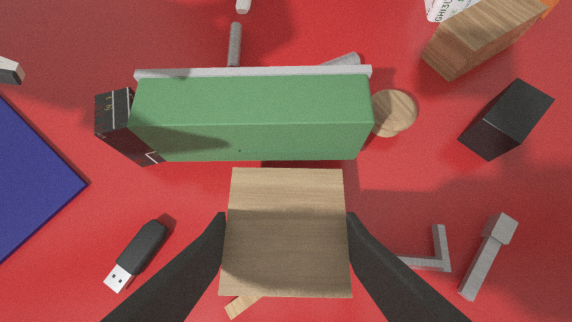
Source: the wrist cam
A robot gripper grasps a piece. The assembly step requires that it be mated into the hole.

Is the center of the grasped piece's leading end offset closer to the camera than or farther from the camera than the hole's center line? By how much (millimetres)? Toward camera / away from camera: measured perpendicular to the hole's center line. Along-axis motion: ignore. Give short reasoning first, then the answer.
Leading end at (287, 168), hole at (295, 150)
Gap along the axis ≈ 8.2 mm
Pushed straight in, it lands at (287, 156)
Its miss has a component of 5.6 px farther from the camera
Scale that way ≈ 0.69 px/mm
Offset = 5.6 / 0.69 = 8.1 mm
Answer: farther, 8.1 mm
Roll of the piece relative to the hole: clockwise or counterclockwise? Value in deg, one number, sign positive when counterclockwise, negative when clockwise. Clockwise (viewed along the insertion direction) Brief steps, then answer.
Across its leading end, its midline runs from (233, 167) to (341, 169)
Matched to the hole, that would run from (233, 168) to (341, 169)
So it's rolled about 2° clockwise
Answer: -2
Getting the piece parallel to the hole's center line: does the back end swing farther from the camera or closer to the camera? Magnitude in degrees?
farther, 2°
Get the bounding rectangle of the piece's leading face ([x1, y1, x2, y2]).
[233, 167, 341, 170]
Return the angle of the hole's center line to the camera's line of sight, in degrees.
65°
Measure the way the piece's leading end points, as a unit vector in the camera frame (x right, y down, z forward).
[0.02, -0.90, 0.43]
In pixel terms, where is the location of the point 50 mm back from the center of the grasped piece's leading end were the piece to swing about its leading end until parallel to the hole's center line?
(287, 257)
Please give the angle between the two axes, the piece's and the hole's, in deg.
3°
